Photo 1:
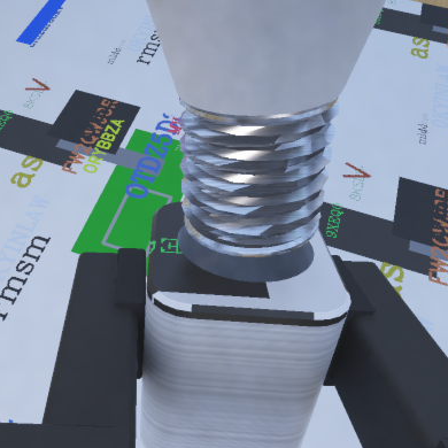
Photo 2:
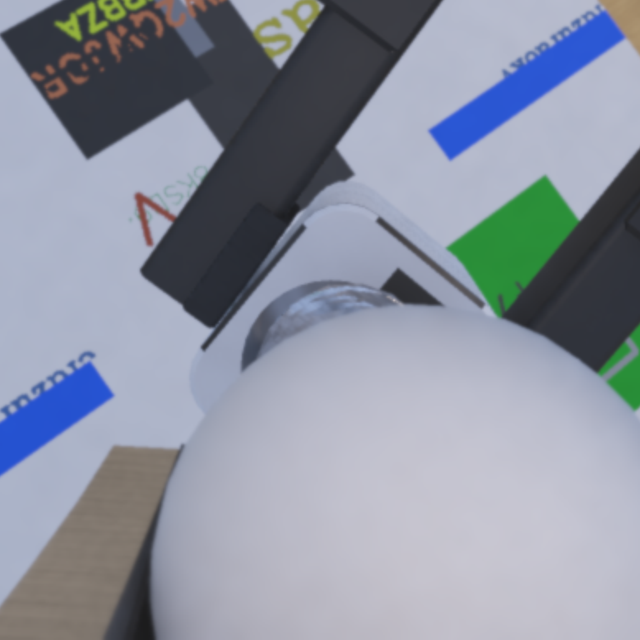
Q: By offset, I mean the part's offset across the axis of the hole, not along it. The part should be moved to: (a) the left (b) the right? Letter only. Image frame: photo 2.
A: a
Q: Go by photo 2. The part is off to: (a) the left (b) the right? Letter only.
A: b
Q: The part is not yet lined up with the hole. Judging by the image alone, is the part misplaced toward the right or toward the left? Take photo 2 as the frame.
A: Toward the right
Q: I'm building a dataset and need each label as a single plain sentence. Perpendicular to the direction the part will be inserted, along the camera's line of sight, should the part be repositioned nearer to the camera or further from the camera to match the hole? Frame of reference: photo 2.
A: It should be repositioned further from the camera.
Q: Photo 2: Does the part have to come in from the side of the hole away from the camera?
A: No
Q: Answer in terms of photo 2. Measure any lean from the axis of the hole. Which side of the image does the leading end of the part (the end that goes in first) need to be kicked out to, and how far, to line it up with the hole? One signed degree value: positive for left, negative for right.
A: -8°
